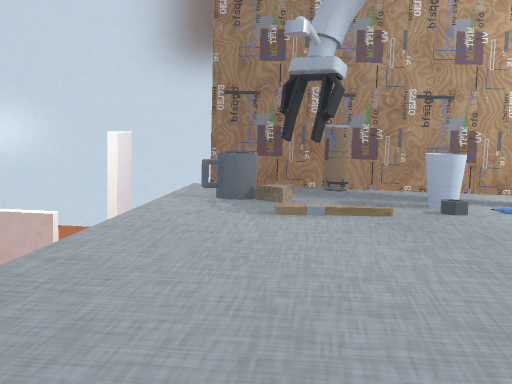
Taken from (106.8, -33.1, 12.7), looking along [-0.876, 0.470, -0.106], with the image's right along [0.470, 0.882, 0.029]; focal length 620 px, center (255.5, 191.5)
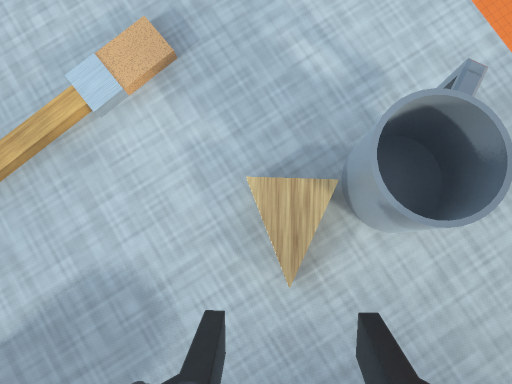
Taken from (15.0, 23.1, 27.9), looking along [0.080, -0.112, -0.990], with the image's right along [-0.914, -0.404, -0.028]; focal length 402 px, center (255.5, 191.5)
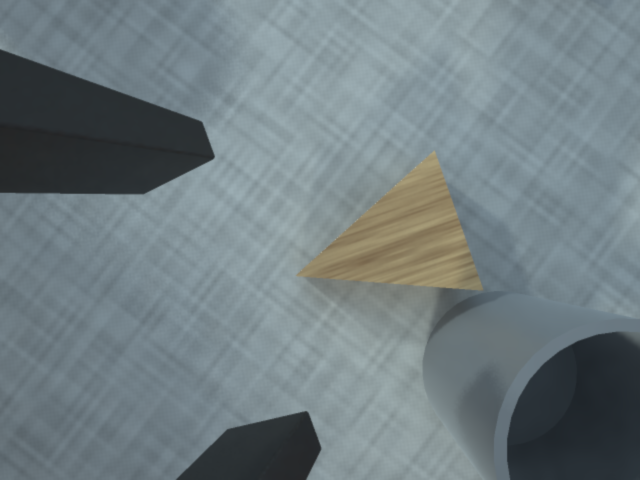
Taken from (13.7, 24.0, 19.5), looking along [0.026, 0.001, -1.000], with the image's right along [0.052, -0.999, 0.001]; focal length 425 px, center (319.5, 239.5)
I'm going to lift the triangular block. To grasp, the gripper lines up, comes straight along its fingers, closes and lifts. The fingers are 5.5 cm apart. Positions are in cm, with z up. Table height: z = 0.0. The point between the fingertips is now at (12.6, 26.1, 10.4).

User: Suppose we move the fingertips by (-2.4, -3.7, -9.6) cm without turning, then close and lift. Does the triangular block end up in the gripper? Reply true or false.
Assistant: false

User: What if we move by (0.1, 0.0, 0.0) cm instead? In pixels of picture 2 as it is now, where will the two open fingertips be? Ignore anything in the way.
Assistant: (222, 331) and (354, 333)

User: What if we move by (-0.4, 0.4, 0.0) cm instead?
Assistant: (230, 346) and (362, 349)

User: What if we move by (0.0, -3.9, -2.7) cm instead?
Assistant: (263, 246) and (374, 247)

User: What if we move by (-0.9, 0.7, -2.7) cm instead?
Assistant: (242, 342) and (356, 344)

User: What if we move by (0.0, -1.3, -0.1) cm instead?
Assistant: (238, 303) and (367, 305)

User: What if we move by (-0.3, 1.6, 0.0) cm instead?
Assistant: (216, 372) and (349, 374)

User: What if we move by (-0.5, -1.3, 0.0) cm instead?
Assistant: (249, 310) and (380, 312)
